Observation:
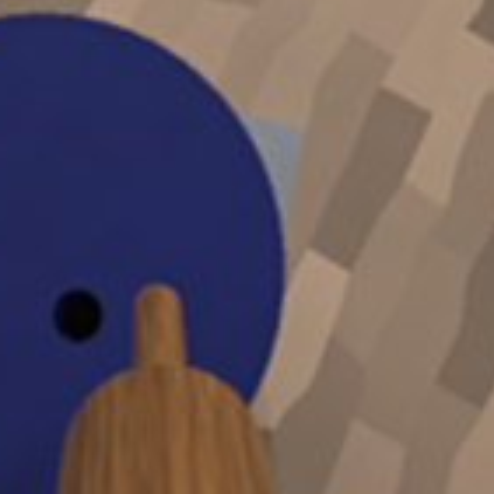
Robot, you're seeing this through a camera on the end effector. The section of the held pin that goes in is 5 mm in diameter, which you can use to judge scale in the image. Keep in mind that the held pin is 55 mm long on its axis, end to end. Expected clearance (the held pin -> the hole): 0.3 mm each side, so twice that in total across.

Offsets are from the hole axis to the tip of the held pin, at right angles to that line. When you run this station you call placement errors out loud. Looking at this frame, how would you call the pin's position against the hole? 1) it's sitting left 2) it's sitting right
2
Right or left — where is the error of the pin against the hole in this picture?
Right
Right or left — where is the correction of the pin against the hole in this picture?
Left
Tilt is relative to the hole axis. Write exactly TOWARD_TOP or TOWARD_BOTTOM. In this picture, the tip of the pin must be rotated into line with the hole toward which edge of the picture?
TOWARD_BOTTOM
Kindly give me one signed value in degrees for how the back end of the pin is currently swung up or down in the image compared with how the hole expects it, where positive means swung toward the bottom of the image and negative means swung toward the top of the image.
+23.2°
